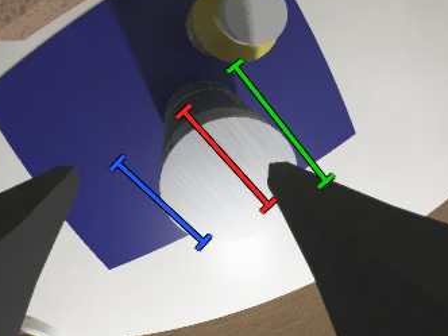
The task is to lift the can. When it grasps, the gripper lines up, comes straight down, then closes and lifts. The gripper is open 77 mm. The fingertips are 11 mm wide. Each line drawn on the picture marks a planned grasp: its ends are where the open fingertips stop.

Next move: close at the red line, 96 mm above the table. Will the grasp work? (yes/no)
yes
